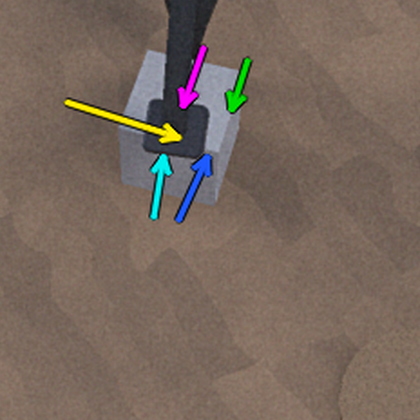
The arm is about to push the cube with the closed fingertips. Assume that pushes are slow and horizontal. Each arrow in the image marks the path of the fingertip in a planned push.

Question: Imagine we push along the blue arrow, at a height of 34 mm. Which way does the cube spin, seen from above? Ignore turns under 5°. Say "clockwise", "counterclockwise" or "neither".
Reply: counterclockwise
